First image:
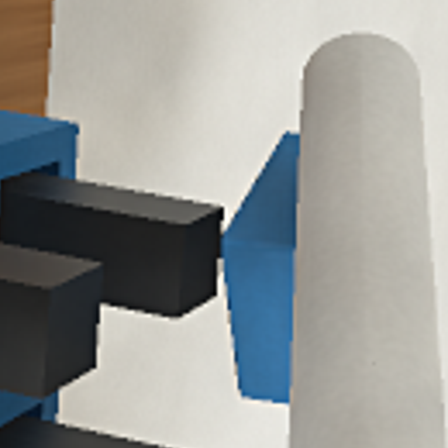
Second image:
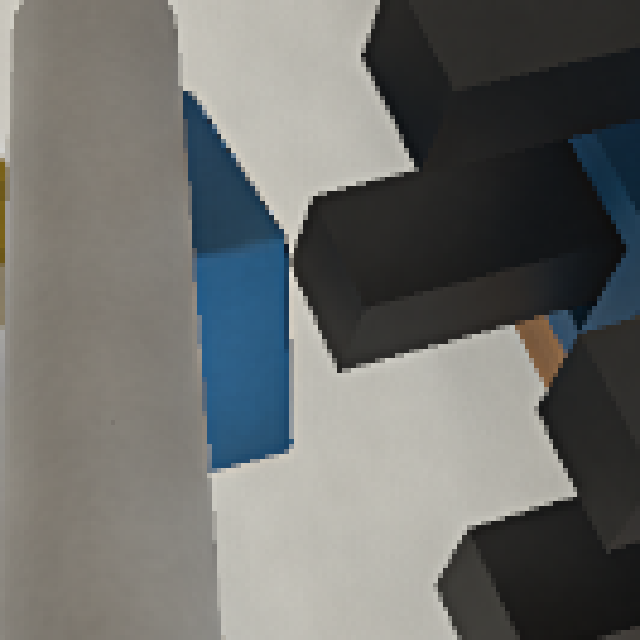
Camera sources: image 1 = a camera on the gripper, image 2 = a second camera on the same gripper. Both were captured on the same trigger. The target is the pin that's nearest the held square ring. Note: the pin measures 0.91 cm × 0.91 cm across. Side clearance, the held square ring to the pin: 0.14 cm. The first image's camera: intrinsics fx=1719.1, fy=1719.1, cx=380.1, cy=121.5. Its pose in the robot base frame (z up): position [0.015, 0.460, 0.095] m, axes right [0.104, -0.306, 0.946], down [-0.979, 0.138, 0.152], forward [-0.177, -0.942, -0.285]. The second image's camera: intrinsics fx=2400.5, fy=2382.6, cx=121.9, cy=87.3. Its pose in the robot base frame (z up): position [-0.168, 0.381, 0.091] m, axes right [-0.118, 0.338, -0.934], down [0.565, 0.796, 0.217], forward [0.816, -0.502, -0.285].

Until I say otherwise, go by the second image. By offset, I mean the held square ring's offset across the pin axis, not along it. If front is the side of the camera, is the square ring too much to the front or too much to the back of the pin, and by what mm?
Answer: Too much to the back, 1 mm.

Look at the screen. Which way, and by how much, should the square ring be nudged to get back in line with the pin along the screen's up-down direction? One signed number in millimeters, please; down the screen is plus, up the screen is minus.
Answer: +3 mm

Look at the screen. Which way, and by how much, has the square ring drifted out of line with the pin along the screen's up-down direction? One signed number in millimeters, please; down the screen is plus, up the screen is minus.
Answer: -3 mm

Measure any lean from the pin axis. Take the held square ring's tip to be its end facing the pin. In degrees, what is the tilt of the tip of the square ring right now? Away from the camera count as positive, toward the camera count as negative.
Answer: -3°

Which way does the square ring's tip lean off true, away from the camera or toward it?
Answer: Toward

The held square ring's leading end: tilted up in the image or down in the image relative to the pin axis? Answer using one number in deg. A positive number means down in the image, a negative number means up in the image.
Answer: 0

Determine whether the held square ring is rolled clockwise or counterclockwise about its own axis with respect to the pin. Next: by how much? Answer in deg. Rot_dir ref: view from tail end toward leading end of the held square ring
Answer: counterclockwise, 23°
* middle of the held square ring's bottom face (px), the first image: (262, 262)
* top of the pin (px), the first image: (201, 261)
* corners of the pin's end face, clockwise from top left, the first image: (185, 224), (224, 206), (216, 296), (177, 319)
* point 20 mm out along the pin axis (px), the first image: (402, 300)
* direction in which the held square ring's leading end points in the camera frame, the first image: [-0.96, -0.10, 0.26]
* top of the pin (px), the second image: (325, 284)
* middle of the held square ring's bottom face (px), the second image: (241, 267)
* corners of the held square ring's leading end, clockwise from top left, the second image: (189, 84), (289, 236), (294, 456), (200, 294)
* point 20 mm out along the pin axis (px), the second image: (48, 357)
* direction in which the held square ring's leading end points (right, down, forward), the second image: [0.95, -0.22, 0.23]
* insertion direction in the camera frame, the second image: [0.93, -0.22, 0.29]
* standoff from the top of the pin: 5 mm
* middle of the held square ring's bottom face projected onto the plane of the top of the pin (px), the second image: (308, 250)
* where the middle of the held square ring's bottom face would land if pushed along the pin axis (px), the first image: (214, 253)
